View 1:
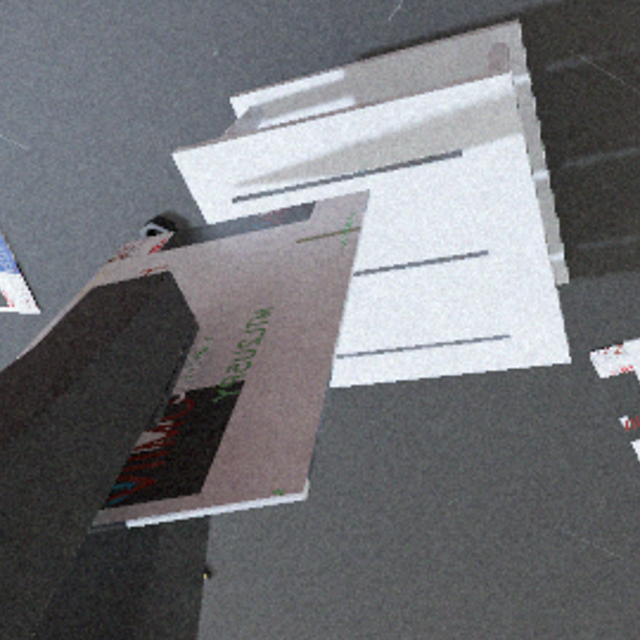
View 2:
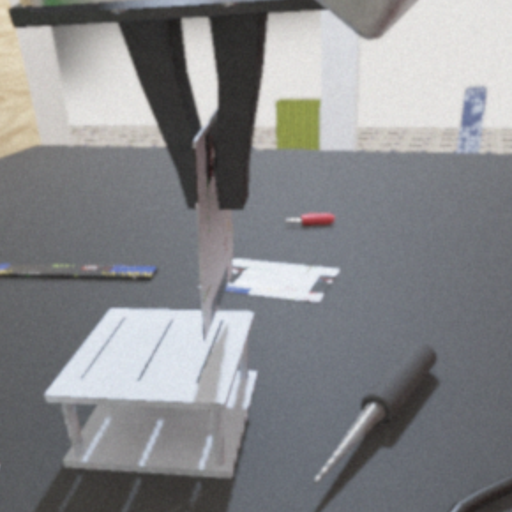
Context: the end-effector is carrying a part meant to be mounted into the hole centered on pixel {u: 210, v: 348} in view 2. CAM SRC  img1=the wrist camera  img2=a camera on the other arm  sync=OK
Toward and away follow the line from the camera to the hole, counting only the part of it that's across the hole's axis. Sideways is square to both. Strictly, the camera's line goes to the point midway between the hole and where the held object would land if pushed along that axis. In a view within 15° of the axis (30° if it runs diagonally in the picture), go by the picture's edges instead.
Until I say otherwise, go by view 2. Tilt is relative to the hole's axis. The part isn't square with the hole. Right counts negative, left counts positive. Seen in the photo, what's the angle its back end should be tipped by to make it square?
3°
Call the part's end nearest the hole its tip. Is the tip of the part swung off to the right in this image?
No.
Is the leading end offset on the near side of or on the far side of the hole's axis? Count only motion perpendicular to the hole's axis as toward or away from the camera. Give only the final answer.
Far side
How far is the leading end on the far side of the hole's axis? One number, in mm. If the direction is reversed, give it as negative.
17.1
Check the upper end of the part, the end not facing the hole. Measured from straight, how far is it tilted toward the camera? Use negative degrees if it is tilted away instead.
11°
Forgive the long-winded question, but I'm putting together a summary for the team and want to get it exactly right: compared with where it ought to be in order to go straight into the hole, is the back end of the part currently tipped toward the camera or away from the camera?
Toward
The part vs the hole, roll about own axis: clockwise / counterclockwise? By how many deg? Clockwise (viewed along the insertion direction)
Clockwise, 3 degrees
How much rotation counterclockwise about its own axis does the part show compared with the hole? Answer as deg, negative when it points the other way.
-3
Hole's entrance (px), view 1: (340, 178)
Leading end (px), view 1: (245, 217)
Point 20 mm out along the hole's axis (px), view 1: (315, 225)
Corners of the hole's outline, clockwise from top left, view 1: (234, 197), (457, 151), (459, 157), (236, 203)
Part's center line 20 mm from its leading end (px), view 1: (220, 258)
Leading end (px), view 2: (218, 304)
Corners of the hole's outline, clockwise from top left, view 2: (220, 320), (223, 320), (199, 381), (195, 381)
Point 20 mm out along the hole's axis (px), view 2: (206, 307)
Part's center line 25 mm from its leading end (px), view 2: (217, 257)
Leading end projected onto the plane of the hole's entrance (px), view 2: (221, 329)
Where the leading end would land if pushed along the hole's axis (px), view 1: (266, 189)
